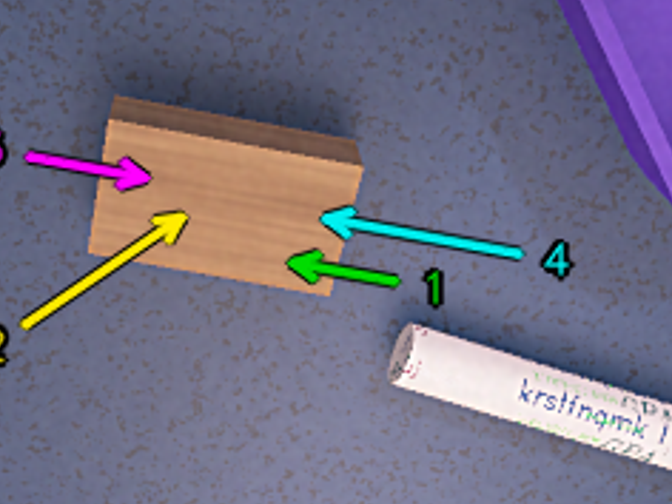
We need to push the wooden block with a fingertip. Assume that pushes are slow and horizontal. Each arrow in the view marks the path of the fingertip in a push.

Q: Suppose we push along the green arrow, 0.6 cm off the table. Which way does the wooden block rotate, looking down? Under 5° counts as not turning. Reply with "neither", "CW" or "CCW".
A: CW
